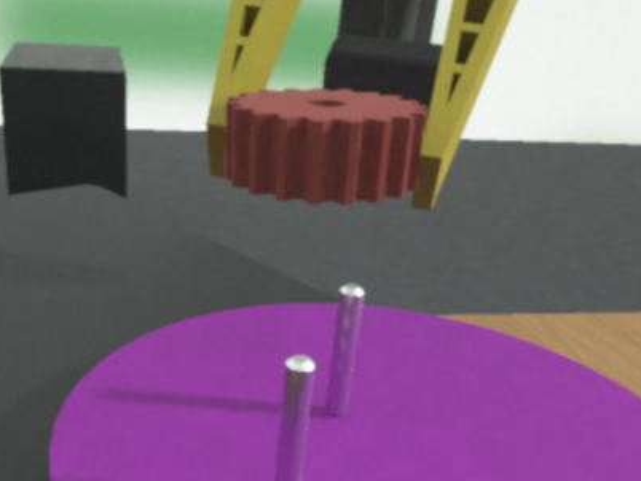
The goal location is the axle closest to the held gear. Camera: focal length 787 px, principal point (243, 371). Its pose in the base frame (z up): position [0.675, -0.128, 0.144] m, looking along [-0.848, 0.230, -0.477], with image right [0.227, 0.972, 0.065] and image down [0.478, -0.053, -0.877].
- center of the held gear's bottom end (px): (320, 178)
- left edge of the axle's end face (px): (292, 357)
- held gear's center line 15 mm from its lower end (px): (326, 103)
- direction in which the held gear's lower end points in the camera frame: [-0.02, 0.88, 0.47]
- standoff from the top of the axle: 42.8 mm
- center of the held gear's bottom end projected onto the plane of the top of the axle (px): (300, 358)
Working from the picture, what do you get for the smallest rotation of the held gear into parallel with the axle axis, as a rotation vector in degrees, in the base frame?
[-2, 1, 0]
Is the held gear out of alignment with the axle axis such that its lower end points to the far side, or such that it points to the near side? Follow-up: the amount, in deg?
0°
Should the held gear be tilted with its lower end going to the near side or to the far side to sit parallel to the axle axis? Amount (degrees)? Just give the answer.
0°
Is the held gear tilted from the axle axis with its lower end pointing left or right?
right
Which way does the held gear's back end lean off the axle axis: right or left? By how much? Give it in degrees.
left, 2°
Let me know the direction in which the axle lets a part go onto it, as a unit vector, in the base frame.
[0.00, 0.00, -1.00]
